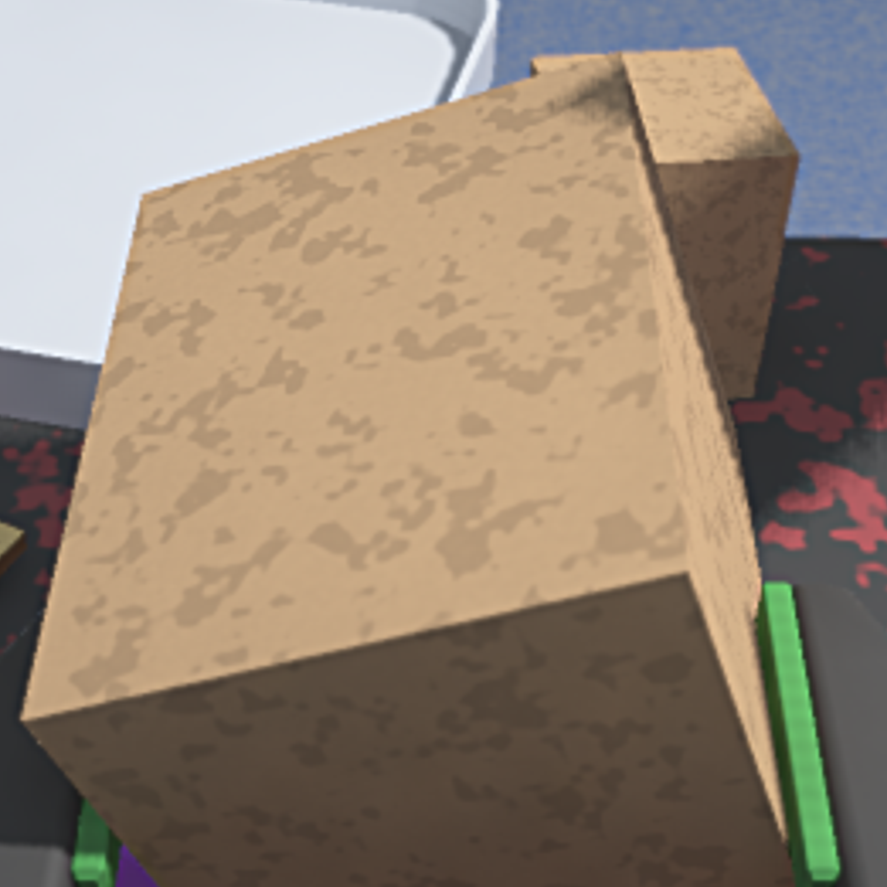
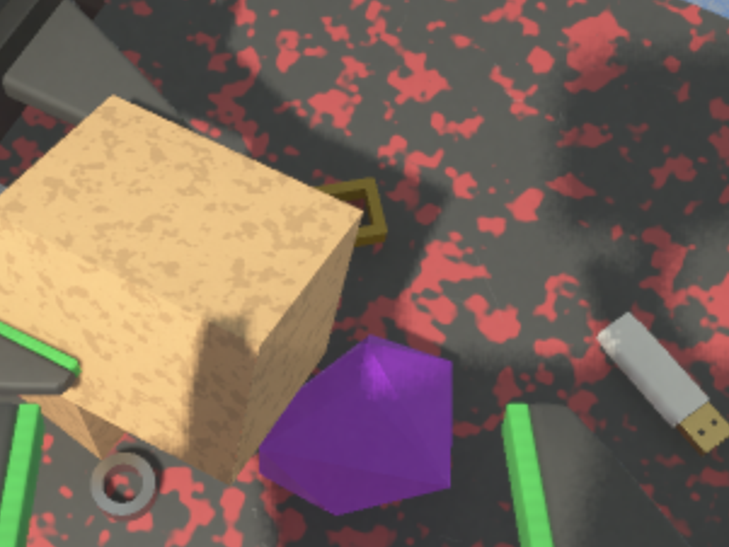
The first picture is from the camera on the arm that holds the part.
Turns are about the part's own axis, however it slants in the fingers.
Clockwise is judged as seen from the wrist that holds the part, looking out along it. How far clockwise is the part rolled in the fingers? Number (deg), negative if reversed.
-19
